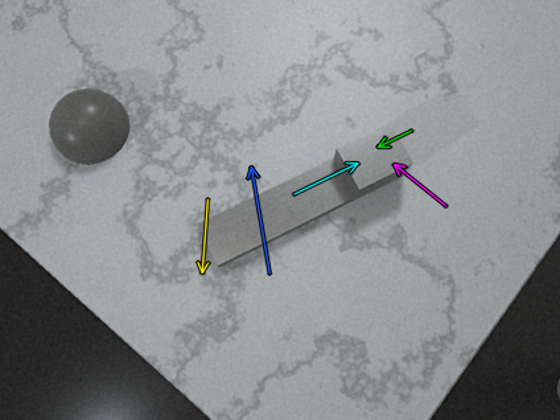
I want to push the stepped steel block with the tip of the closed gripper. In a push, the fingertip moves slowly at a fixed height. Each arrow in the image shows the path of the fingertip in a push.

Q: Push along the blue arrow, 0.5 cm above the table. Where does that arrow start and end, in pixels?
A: From [269, 273] to [251, 167]

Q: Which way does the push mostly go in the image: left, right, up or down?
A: up

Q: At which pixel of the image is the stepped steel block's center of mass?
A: [327, 185]

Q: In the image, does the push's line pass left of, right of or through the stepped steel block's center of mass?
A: Left of it

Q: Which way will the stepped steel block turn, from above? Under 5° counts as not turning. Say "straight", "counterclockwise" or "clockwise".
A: clockwise
